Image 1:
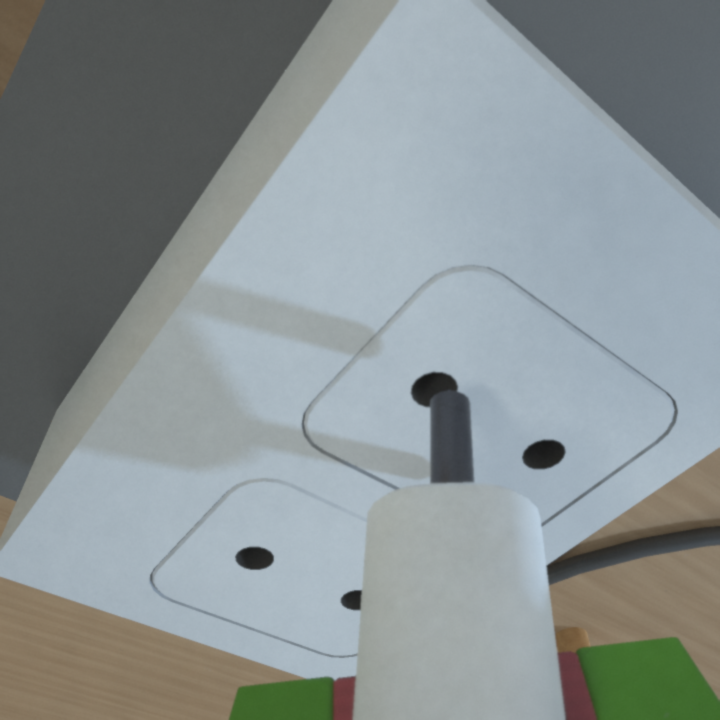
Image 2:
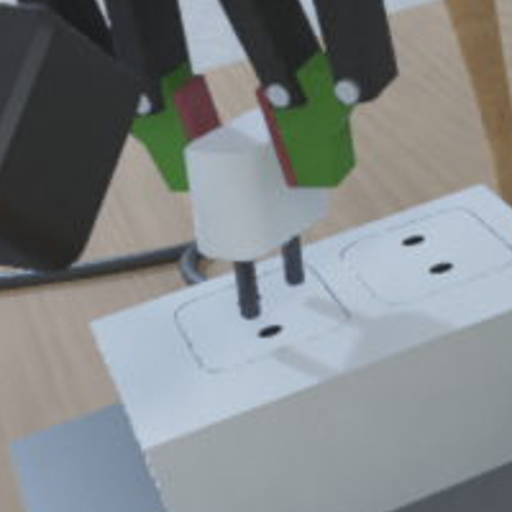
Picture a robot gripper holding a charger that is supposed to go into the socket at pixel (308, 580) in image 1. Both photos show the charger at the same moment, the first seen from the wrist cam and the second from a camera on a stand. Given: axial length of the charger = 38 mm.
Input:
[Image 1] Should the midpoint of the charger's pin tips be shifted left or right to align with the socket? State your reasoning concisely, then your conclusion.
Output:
Tip at (455, 451), socket at (308, 580)
Gap along the axis ≈ 4.1 mm
Pushed straight in, it lands at (450, 428)
Its miss has a component of 151.4 px right
Scale that way ≈ 7.28 px/mm
Offset = 151.4 / 7.28 = 20.8 mm
So: Left
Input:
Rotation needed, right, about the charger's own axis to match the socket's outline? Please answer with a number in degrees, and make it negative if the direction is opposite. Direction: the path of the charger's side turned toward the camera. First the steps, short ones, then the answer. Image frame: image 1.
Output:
Across its tip, its midline runs from (437, 452) to (472, 450)
Matched to the socket, that would run from (443, 458) to (467, 443)
So it's rolled about 43° right
So: -43
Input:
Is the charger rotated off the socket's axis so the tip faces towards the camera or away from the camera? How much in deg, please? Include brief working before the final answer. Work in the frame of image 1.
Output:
Tip at (455, 451)
20 mm back along its center line: (460, 614)
If it were straight, that would be at (486, 599)
The difference has a component of 15.9 px away from the camera
At about 5.74 px/mm, that's 15.9 / 5.74 = 2.8 mm
Its tail end leans asin(2.8 / 20) = 8° that way, so its tip points towards the camera
So: Towards, 8°
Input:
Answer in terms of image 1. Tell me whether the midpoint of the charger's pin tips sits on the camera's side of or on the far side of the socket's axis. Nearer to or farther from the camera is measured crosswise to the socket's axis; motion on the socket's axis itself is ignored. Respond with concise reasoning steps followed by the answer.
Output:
Image 1: tip at (455, 451), socket at (308, 580)
Image 2: tip at (273, 299), socket at (426, 254)
Let g be the gap along the axis, d the offset away from image 1's camera, and s the offset to the right in image 1
s ≈ 20.8 mm
In image 1 it looks -14.6 mm out along the axis: 0.82 g + 0.56 d - 0.06 s = -14.6
In image 2 it looks -34.1 mm across the axis (right is positive): 0.59 d - 0.81 s = -34.1
Solving: g = 3.7 mm, d = -29.2 mm
So: Camera's side
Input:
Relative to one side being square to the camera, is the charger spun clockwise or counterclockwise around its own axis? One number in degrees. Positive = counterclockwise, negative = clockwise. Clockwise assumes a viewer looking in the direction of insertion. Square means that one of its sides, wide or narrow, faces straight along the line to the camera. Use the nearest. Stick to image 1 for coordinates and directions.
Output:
2
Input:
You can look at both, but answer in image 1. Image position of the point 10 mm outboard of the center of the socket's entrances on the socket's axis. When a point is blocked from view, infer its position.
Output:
(307, 642)
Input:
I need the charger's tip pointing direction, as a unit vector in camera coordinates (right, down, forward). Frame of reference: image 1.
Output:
[0.07, -0.72, 0.69]
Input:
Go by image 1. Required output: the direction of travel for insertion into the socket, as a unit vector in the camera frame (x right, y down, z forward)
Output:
[-0.05, -0.62, 0.79]
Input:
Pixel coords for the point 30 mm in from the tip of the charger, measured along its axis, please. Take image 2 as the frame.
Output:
(257, 165)
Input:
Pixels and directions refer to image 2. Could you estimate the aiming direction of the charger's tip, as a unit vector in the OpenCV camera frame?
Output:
[0.01, 0.90, 0.45]
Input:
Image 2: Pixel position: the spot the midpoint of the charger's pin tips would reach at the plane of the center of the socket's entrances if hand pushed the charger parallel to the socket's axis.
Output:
(279, 315)
